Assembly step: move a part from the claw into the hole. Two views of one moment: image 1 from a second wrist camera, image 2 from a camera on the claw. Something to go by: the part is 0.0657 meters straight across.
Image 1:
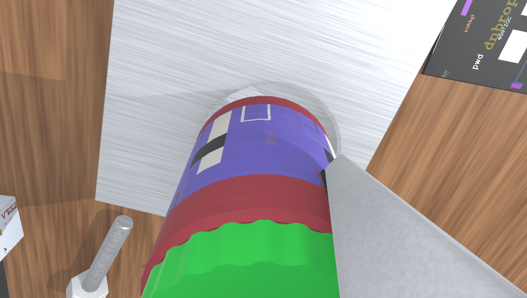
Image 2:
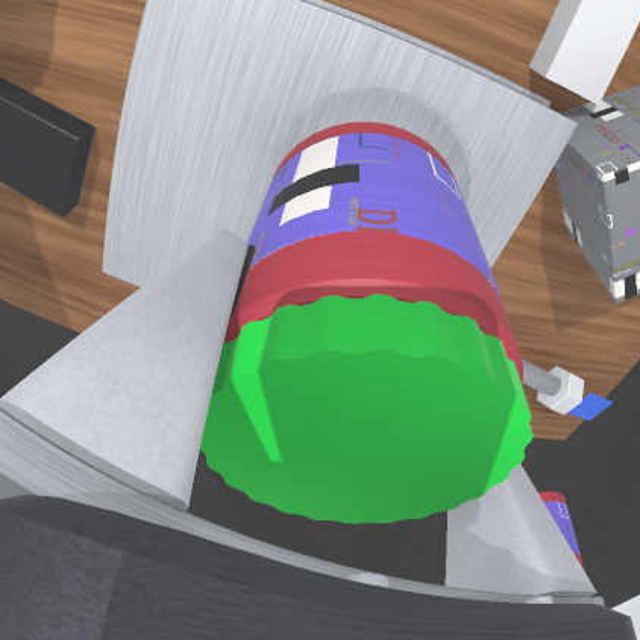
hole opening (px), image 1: (268,152)
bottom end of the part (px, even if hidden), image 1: (262,159)
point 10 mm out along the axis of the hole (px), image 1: (268,161)
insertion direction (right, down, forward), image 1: [0.00, -0.47, 0.88]
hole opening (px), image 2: (371,190)
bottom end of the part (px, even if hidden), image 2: (363,211)
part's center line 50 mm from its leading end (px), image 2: (363,308)
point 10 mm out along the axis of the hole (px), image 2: (371,203)
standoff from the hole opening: 11.3 mm
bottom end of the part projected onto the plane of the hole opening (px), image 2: (363,196)
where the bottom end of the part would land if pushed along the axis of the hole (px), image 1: (262,148)
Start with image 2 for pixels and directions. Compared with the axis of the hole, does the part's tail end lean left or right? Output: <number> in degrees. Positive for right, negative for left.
0
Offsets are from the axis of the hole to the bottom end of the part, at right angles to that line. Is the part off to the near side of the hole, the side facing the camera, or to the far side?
far
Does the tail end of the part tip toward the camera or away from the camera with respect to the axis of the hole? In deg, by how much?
0°
